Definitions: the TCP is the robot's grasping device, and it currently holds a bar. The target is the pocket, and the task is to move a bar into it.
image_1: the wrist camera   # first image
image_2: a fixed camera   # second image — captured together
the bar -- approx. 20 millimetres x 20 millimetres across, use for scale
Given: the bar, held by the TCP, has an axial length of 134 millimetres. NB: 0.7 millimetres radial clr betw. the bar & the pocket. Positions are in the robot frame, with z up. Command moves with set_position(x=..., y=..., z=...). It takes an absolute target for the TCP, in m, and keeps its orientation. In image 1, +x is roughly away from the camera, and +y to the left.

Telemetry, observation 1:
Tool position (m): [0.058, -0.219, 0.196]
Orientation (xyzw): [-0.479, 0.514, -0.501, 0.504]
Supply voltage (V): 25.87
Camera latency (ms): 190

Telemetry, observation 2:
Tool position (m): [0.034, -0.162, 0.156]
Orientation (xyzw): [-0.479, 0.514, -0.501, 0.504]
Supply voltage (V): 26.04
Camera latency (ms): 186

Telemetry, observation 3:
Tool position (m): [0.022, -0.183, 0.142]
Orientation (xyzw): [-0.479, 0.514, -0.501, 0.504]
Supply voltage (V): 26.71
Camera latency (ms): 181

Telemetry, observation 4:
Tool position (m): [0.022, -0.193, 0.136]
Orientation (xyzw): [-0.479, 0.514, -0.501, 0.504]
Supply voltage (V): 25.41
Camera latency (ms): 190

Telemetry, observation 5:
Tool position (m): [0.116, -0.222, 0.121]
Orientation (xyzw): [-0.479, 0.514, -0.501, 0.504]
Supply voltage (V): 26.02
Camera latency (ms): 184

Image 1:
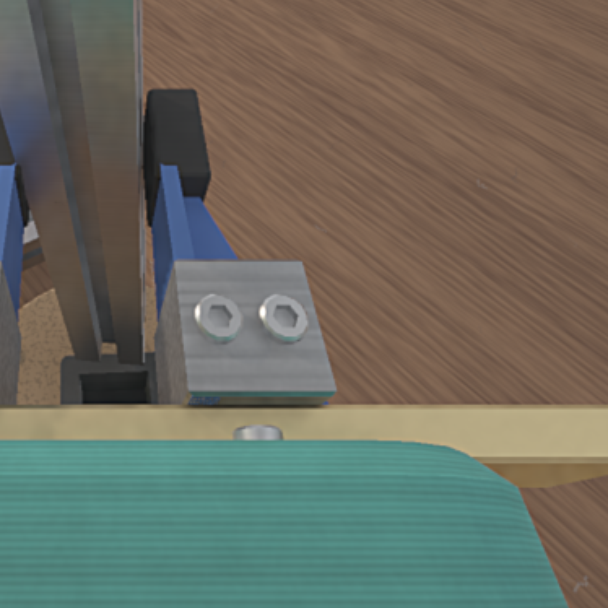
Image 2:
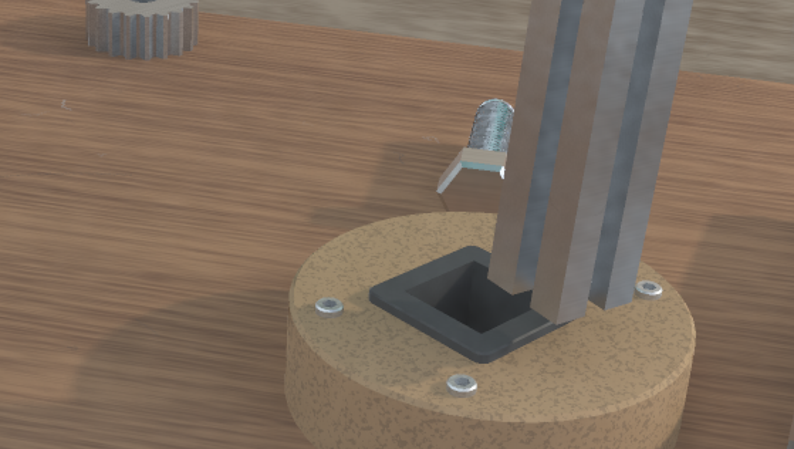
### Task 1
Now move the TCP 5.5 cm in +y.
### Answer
set_position(x=0.116, y=-0.167, z=0.121)

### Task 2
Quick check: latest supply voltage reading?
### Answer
26.02 V

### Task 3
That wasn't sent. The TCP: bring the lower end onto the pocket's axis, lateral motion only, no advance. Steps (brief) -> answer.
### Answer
Now at [0.116, -0.222, 0.121]
Move by [-0.020, 0.000, 0.000]
x: 0.116 - 0.020 = 0.096
y: -0.222 + 0.000 = -0.222
z: 0.121 + 0.000 = 0.121
Answer: set_position(x=0.096, y=-0.222, z=0.121)
